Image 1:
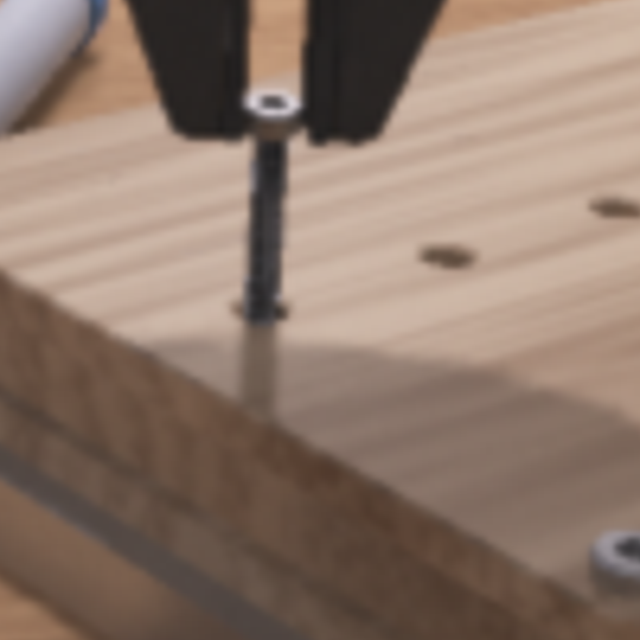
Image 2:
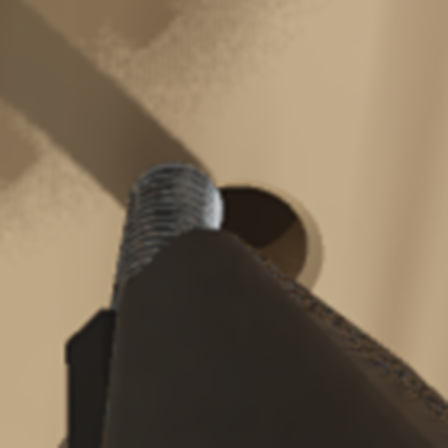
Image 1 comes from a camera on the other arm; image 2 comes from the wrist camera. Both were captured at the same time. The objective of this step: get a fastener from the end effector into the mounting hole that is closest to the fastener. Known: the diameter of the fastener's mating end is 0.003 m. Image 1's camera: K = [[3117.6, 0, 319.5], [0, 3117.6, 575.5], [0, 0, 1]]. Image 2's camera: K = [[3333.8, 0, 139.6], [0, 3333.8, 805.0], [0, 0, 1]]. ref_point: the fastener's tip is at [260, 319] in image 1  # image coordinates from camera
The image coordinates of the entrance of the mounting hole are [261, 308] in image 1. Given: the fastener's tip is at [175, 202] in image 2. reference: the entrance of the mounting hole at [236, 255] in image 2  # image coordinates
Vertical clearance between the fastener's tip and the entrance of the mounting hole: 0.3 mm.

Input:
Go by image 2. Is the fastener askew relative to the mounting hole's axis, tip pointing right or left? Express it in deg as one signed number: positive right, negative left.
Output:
4
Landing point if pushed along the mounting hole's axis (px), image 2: [175, 197]
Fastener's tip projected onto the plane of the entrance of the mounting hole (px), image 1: [260, 322]
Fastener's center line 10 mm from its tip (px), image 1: [267, 206]
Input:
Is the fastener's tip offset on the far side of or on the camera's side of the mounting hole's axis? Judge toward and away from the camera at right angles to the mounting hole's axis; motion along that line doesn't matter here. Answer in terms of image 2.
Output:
Camera's side
